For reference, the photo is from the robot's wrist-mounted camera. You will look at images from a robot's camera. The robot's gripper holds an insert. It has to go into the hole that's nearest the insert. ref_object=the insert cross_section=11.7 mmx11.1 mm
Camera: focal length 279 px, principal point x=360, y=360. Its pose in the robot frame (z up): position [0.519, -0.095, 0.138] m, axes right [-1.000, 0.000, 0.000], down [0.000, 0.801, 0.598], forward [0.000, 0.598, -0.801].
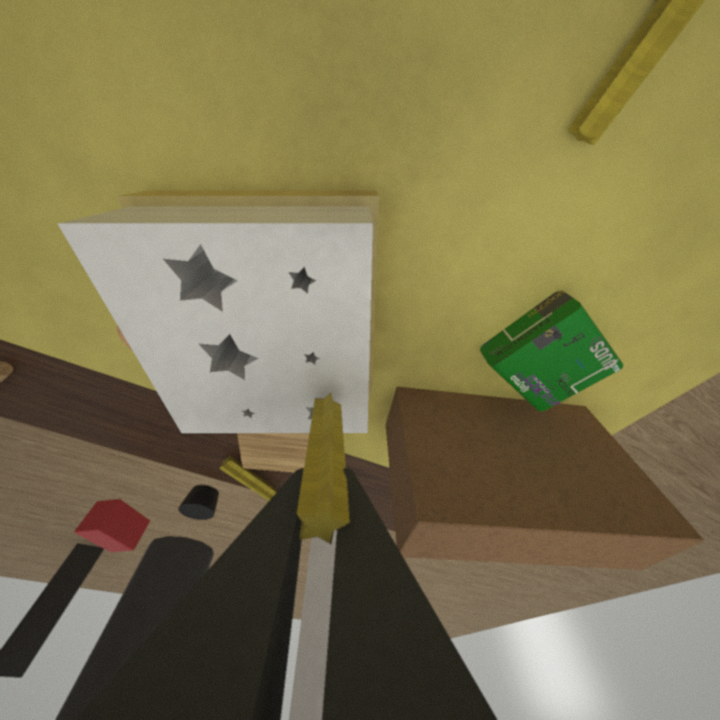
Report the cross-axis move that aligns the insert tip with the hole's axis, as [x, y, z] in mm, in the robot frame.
[4.7, 9.0, 0.0]
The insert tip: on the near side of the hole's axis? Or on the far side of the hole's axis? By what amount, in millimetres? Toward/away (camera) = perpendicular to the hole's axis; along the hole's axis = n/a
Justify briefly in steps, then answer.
Leading end at x=326, y=404, hole at x=318, y=413
Gap along the axis ≈ 3.2 mm
Pushed straight in, it lands at x=327, y=399
Its miss has a component of 15.1 px to the near side
Scale that way ≈ 1.56 px/mm
Offset = 15.1 / 1.56 = 9.7 mm
So: Near side, 9.7 mm
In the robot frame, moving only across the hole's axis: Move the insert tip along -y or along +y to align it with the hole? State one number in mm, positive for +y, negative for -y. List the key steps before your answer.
Move right ≈ -3.0 mm, along [-0.98, 0.18, 0.00]
Move to the far side ≈ 9.7 mm, along [0.18, 0.98, 0.00]
y: -3.0 × 0.18 + 9.7 × 0.98 = 9.0 mm
So: 9.0
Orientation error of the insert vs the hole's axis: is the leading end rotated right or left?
Left
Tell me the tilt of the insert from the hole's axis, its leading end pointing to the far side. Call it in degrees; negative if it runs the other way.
21
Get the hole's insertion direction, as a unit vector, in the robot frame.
[0.00, 0.00, -1.00]
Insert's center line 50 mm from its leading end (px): x=323, y=487
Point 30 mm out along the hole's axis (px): x=309, y=474
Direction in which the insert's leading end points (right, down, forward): [-0.09, -0.27, 0.96]
